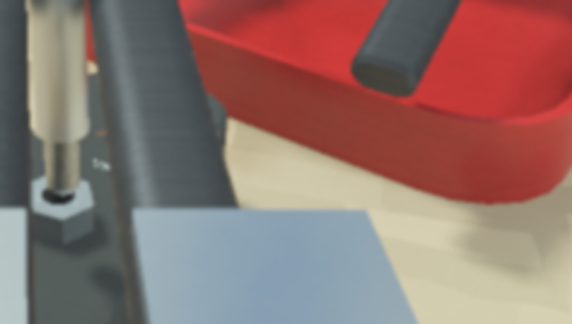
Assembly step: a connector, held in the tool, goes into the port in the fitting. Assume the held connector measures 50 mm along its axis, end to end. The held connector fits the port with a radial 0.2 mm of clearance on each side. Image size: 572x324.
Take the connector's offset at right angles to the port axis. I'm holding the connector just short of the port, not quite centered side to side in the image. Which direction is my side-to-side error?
Rightward.
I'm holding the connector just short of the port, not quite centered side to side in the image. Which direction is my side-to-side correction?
Leftward.
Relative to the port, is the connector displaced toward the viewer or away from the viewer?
Toward the viewer
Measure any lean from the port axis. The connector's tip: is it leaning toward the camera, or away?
toward
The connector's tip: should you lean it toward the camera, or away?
away
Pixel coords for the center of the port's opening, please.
(58, 195)
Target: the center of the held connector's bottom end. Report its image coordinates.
(63, 187)
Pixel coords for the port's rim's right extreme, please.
(75, 195)
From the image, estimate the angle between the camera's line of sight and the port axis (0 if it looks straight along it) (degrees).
54 degrees
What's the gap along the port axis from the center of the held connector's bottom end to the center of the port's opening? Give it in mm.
6.4 mm
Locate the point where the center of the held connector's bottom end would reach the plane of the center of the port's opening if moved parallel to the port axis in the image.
(62, 219)
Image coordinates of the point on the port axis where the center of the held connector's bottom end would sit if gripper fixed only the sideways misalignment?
(58, 163)
